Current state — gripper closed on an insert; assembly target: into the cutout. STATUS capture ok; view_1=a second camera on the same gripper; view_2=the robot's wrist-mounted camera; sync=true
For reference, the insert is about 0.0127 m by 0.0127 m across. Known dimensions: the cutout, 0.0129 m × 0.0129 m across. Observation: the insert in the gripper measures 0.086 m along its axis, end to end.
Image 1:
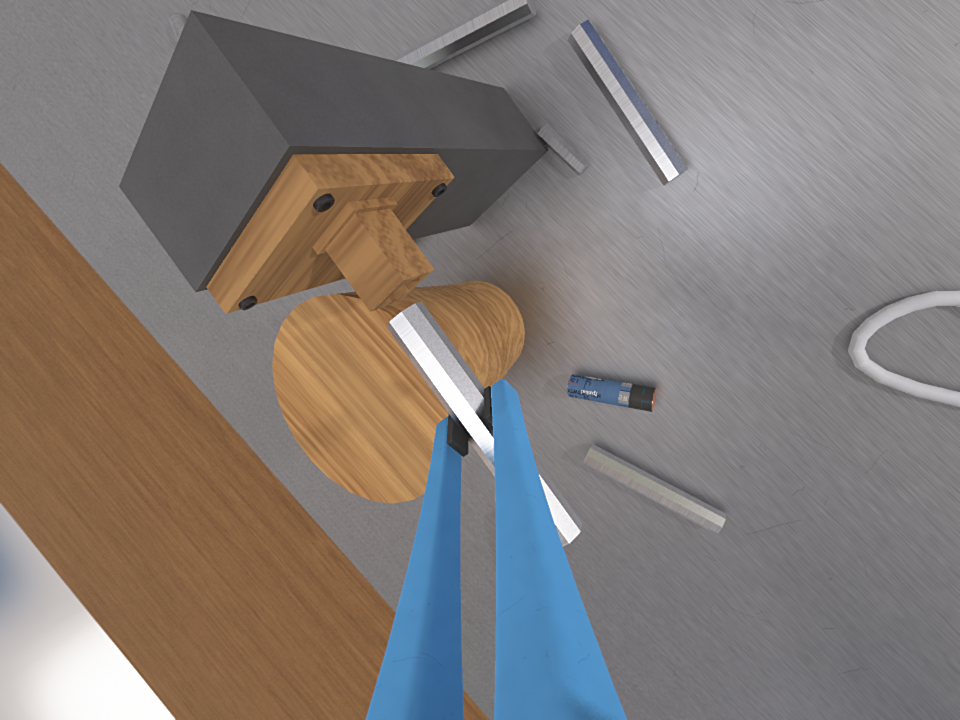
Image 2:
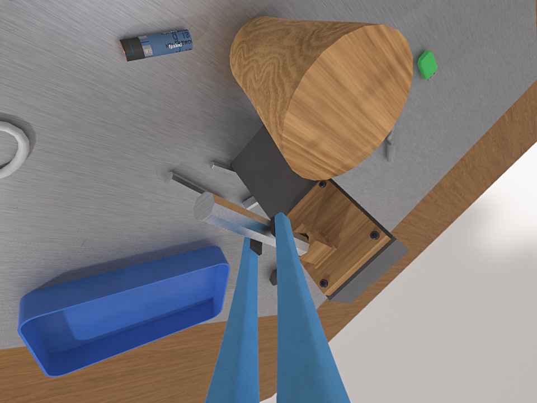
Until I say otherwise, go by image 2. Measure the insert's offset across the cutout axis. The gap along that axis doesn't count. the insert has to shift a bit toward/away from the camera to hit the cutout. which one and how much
away, 6.2 mm
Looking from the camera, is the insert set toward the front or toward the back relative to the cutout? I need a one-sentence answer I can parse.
It is set toward the front.
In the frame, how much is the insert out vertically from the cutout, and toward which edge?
3.1 mm, toward the bottom edge
